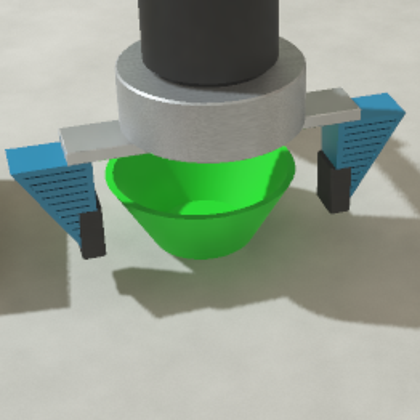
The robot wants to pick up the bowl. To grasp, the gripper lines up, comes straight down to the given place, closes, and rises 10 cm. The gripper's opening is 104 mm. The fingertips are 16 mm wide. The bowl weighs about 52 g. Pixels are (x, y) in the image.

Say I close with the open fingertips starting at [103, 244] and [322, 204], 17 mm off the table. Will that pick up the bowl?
Yes.
